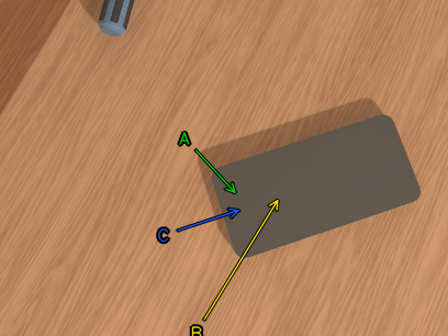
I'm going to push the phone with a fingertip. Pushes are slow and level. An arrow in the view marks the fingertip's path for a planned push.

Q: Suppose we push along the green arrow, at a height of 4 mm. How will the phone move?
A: It slides, and turns counterclockwise by about 10° (seen from above).
